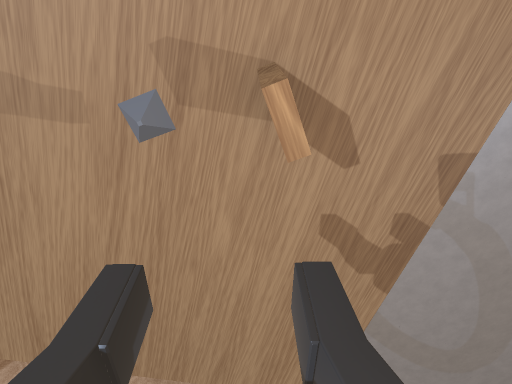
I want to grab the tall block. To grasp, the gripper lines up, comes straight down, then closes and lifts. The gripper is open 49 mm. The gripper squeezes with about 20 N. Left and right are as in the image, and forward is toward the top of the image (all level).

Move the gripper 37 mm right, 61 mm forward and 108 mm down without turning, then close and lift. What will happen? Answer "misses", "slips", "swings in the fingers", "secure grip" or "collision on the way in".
secure grip

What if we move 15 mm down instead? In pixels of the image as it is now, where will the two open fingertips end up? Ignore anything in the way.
(160, 258) and (287, 256)

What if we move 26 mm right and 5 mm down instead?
(227, 275) and (363, 273)

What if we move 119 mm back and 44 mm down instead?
(198, 369) and (273, 368)
